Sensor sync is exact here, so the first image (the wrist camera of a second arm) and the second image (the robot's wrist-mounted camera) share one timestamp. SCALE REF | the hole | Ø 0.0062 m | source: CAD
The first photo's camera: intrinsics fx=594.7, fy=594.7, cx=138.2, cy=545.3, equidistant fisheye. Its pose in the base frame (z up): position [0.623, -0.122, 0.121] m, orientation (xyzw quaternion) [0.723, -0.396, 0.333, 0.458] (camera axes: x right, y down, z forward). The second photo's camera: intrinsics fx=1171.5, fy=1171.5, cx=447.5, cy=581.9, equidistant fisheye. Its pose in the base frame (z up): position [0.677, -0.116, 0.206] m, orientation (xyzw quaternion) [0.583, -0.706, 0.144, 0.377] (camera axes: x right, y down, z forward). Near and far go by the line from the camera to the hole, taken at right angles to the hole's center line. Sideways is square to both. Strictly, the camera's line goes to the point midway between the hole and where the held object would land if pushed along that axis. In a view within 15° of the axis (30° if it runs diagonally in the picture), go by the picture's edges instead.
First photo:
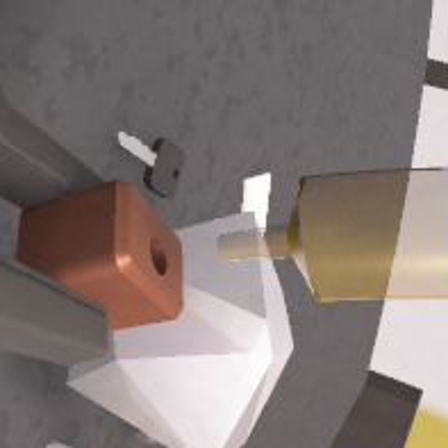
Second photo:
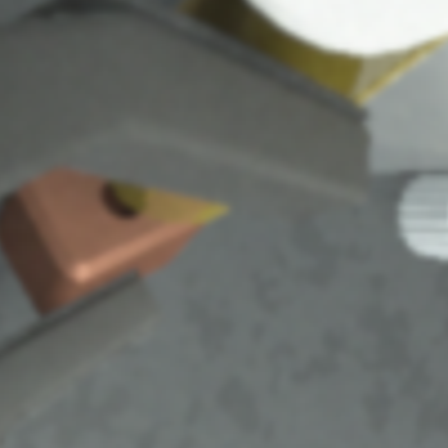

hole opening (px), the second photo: [124, 196]
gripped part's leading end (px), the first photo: [221, 247]
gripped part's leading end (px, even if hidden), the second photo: [140, 184]
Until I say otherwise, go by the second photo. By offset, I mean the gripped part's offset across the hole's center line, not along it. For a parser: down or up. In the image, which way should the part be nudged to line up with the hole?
up
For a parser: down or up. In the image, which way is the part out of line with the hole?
down
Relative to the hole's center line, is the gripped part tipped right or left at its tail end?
right
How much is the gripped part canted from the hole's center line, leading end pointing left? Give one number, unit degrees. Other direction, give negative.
2
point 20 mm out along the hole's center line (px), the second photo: [173, 127]
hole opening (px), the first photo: [158, 256]
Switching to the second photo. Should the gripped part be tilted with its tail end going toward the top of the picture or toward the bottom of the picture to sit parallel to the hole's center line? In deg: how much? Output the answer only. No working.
up, 4 deg
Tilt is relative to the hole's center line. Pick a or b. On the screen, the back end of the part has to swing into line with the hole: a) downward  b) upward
b
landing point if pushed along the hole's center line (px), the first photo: [151, 261]
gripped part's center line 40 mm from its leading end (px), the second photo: [282, 37]
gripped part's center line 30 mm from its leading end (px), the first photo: [437, 233]
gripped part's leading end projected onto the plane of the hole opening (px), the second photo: [115, 219]
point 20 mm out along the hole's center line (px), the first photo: [287, 233]
